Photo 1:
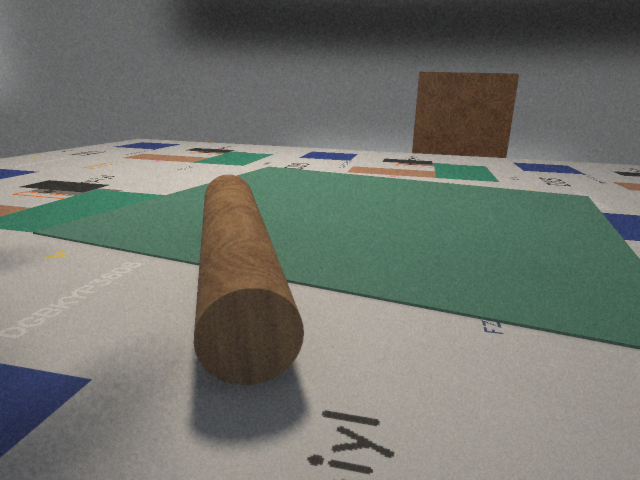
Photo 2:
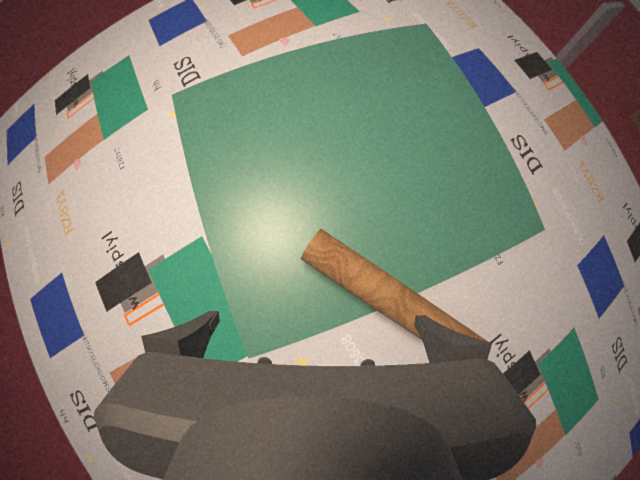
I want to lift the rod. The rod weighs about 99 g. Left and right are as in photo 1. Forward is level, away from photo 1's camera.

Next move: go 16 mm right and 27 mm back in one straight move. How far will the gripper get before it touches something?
All the way
